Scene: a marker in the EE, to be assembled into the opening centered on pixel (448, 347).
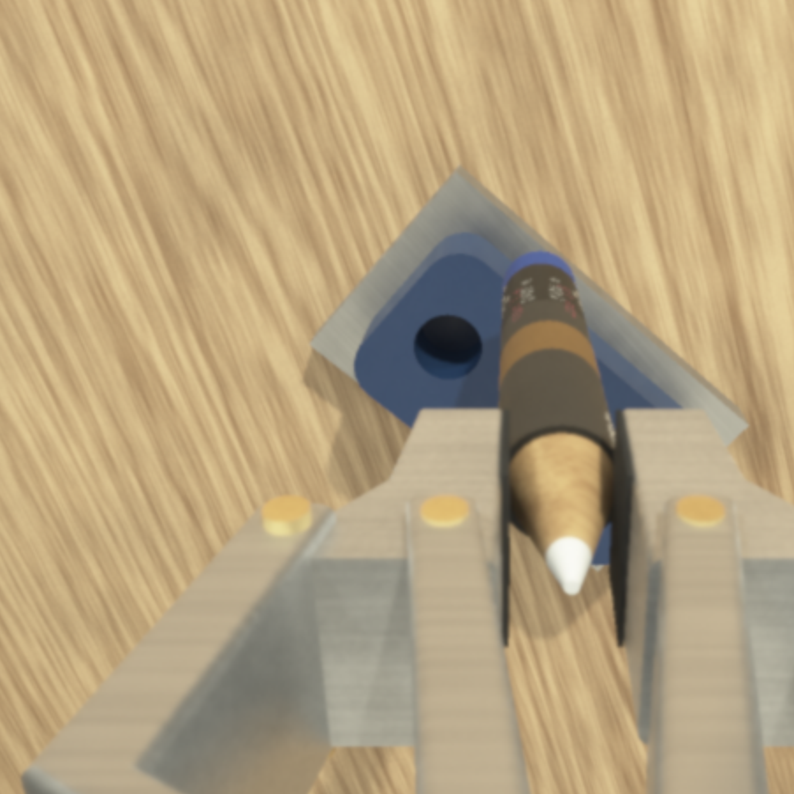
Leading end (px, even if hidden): (539, 286)
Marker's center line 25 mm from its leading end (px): (542, 315)
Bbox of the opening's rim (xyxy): [413, 314, 482, 379]
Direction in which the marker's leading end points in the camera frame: [-0.01, -0.30, 0.95]
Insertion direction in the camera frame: [0.00, -0.34, 0.94]
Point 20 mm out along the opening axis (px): (442, 376)
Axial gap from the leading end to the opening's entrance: 19.4 mm
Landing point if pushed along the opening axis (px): (537, 264)
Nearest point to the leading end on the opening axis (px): (442, 375)
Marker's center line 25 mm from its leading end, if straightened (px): (541, 320)

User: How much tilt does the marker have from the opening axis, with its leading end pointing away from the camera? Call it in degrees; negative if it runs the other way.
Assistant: 2

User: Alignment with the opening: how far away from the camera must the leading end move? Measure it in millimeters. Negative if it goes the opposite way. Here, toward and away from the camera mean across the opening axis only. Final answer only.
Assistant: 23.0

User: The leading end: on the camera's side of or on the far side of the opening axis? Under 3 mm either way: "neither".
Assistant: Camera's side
